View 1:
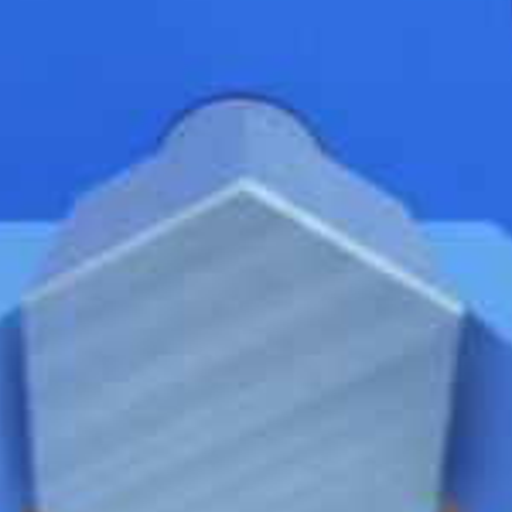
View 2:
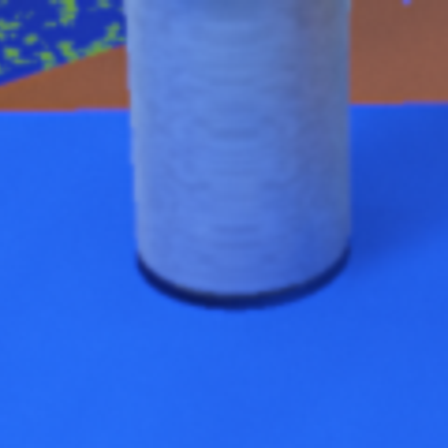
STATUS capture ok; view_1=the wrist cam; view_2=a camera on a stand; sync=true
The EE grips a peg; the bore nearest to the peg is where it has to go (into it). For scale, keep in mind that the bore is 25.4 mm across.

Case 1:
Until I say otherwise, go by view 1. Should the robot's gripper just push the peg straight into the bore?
Yes. It's lined up and straight, so guide it straight in.
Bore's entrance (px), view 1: (239, 182)
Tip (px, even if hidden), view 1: (239, 183)
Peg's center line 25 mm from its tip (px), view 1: (239, 239)
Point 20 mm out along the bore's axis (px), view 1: (240, 226)
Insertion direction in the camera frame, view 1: [-0.01, -0.36, 0.93]
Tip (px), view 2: (242, 251)
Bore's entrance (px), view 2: (242, 253)
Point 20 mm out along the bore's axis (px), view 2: (238, 98)
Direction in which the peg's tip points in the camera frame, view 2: [0.07, 0.72, 0.69]
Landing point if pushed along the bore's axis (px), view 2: (242, 253)
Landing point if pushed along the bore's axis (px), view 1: (239, 182)
